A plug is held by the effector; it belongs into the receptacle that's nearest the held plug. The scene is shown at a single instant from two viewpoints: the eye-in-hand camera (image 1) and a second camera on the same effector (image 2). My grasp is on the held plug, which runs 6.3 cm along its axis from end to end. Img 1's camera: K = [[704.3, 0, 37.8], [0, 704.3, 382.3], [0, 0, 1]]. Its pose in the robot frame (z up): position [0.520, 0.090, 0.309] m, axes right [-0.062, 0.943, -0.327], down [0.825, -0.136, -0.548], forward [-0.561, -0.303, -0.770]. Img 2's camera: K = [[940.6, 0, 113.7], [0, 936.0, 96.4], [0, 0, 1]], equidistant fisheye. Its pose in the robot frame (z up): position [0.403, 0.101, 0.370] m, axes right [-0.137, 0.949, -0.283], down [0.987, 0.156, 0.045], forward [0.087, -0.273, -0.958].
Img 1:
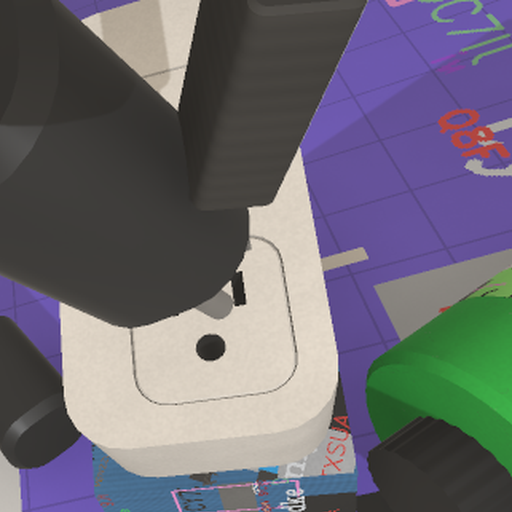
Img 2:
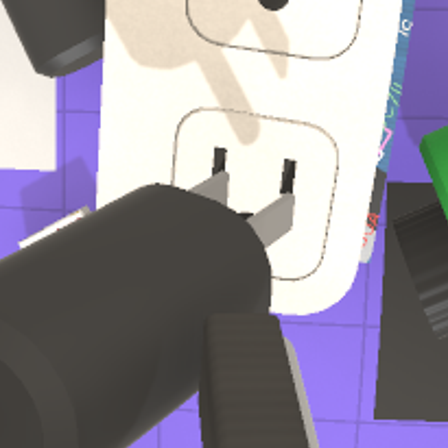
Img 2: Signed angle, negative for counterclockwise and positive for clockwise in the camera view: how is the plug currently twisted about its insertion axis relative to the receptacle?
-2°
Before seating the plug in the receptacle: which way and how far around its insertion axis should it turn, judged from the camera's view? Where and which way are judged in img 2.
clockwise 2°
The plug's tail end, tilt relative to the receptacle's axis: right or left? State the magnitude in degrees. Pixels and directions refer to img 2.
Left, 21°
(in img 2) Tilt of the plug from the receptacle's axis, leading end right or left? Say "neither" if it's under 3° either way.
Right
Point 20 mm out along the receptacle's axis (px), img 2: [227, 248]
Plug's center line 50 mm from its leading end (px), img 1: [19, 147]
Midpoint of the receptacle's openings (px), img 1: [207, 318]
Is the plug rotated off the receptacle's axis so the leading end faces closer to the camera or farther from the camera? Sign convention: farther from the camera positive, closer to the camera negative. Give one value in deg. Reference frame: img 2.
-7
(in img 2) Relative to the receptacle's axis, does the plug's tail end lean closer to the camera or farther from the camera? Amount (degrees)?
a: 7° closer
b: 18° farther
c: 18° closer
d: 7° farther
d
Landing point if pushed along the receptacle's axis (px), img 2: [269, 191]
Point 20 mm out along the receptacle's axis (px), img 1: [193, 273]
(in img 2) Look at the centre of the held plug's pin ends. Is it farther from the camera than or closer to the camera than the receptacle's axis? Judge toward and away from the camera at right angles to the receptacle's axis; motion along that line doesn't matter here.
Closer
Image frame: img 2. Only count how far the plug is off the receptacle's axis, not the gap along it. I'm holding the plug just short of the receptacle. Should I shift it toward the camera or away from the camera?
I should shift it away from the camera.
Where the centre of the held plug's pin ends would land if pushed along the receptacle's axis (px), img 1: [223, 307]
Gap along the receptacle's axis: 14.1 mm
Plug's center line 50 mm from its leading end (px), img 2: [47, 363]
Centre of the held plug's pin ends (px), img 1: [216, 275]
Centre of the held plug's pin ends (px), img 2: [255, 226]
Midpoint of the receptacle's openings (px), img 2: [250, 196]
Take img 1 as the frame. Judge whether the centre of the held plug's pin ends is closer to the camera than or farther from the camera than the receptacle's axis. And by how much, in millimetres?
Farther, 1.3 mm
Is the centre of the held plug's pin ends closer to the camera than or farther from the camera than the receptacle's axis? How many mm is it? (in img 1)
Farther, 1.3 mm
